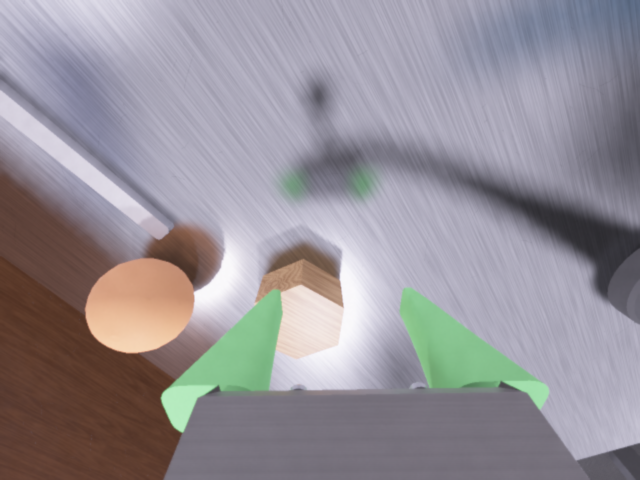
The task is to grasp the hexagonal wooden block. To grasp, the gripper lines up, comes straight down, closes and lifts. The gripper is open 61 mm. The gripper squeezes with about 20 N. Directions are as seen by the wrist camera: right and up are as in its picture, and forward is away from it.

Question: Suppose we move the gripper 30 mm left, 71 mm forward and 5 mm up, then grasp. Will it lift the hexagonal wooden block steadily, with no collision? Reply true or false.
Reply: false

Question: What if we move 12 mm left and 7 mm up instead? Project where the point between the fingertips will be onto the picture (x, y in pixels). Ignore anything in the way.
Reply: (317, 287)

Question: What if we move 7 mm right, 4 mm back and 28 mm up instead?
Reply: (355, 247)

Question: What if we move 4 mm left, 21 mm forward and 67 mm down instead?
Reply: (332, 406)

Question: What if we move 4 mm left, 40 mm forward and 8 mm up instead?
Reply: (330, 275)
